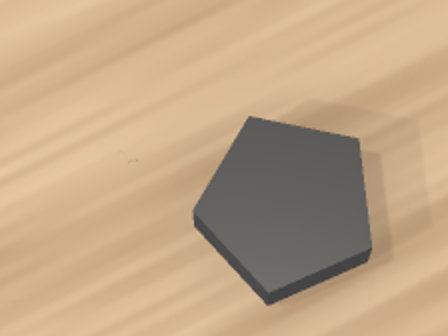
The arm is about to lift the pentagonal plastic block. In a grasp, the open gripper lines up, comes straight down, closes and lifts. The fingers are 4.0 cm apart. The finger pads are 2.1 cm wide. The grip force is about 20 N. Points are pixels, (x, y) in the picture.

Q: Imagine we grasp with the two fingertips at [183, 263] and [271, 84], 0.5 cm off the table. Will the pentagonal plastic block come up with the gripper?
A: Yes
